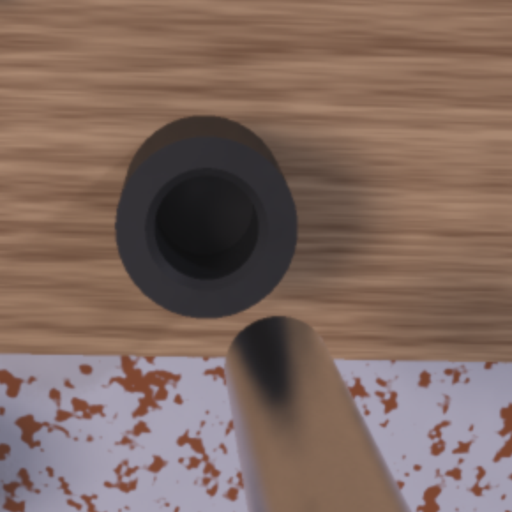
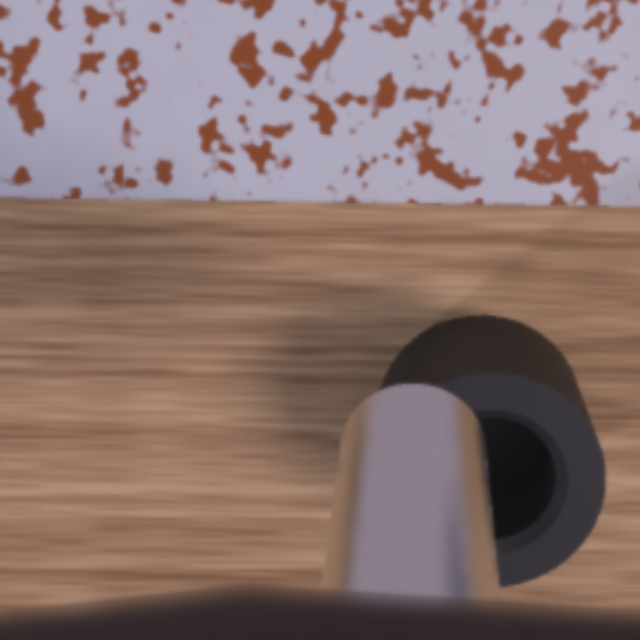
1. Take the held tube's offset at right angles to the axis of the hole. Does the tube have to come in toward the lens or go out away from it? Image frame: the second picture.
out

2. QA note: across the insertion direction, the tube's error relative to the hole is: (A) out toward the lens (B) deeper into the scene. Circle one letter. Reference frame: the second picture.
A

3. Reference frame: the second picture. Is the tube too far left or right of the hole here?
left

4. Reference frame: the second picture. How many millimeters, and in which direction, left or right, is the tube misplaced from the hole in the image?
9.3 mm, left

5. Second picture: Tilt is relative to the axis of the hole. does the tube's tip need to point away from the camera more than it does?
yes

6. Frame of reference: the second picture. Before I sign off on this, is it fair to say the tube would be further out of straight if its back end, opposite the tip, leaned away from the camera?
Yes

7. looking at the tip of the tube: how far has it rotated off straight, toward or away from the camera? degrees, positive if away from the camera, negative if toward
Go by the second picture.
-3°
